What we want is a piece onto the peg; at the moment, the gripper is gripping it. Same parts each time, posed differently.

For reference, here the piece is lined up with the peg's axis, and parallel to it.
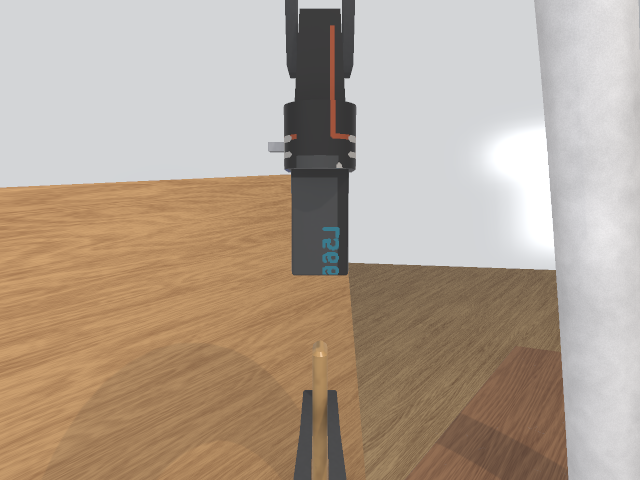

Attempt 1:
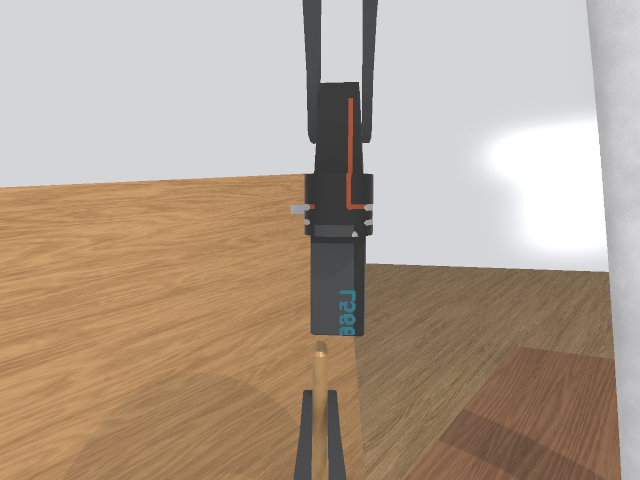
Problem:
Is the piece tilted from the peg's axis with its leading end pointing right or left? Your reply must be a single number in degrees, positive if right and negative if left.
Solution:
0

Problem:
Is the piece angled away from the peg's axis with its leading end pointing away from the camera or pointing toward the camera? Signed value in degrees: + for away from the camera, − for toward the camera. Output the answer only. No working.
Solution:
0

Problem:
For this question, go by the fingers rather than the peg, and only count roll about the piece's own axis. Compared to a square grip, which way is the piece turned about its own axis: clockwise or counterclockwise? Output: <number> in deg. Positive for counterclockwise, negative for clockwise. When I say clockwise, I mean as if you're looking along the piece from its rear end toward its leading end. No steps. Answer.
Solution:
0

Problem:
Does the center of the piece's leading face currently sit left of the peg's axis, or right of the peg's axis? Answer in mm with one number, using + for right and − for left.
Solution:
4.6
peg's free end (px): (320, 346)

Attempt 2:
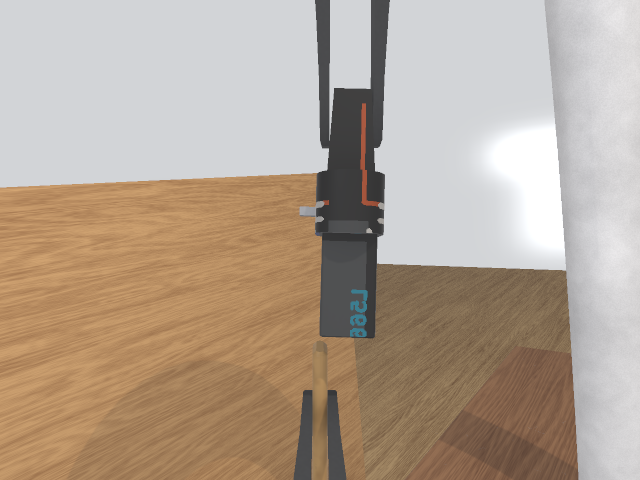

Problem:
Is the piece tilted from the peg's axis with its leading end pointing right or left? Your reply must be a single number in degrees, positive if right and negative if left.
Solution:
-1

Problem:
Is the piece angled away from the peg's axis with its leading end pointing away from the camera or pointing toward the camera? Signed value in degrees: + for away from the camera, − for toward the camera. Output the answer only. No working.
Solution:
-8

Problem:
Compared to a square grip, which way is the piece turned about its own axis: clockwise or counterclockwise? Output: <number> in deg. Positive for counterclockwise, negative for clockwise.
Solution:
0

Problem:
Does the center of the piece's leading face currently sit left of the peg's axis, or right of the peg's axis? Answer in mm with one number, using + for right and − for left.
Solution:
5.9
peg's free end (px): (320, 346)

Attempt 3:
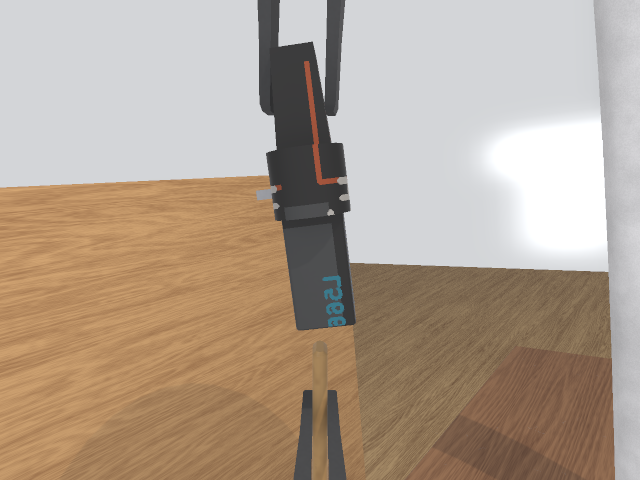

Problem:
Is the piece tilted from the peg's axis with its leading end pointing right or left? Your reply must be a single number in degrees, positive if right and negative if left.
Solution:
7

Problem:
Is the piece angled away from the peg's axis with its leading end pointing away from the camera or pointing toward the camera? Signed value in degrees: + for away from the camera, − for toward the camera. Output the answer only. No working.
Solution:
1

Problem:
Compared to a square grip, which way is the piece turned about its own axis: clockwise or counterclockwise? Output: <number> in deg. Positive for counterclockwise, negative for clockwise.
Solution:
4

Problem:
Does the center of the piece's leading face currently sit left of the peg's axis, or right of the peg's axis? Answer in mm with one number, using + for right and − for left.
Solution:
1.7
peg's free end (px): (320, 346)

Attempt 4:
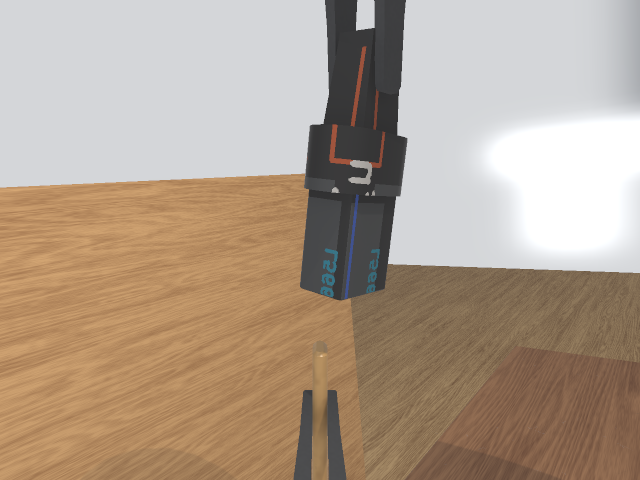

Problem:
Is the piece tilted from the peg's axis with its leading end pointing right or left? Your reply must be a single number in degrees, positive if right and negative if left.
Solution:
-6

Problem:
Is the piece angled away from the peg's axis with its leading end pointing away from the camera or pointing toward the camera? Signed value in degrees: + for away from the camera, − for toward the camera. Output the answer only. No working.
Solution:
3

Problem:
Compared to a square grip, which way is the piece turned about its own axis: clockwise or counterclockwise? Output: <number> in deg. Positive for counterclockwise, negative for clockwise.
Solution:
4

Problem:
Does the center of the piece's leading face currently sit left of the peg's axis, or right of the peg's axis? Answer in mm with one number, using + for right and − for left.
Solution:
5.3
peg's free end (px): (320, 346)

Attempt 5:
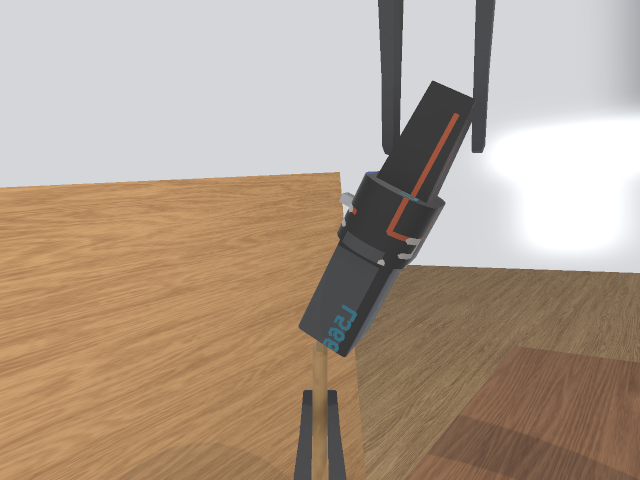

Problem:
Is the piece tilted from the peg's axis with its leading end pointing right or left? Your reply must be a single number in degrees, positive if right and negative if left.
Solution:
-24

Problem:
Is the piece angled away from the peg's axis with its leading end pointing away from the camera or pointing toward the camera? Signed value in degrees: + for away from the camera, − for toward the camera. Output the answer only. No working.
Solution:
14

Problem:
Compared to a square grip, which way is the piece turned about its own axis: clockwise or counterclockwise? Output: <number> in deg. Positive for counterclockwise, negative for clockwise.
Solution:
-1

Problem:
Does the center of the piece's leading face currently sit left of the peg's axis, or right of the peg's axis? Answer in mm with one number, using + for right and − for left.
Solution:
3.4
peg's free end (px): (320, 346)

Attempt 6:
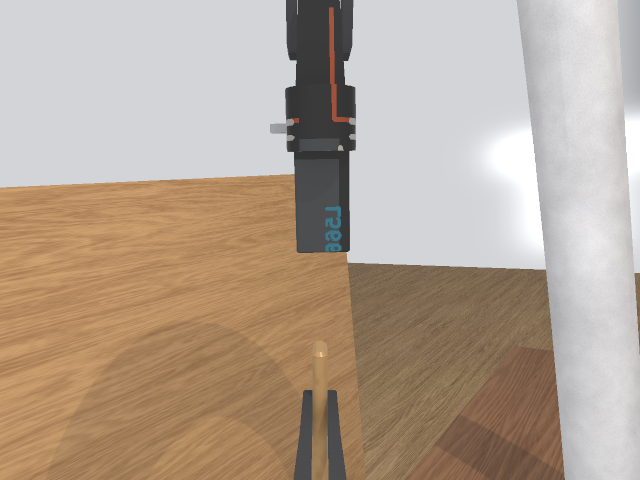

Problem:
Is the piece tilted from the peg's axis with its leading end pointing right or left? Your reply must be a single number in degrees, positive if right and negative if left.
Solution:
1

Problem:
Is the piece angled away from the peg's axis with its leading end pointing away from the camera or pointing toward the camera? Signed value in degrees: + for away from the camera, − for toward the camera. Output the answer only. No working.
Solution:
5

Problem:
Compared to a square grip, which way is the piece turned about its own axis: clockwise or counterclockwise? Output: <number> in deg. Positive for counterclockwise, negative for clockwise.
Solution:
0

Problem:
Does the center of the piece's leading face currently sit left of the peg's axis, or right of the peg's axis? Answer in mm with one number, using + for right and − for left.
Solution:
0.5
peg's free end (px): (320, 346)
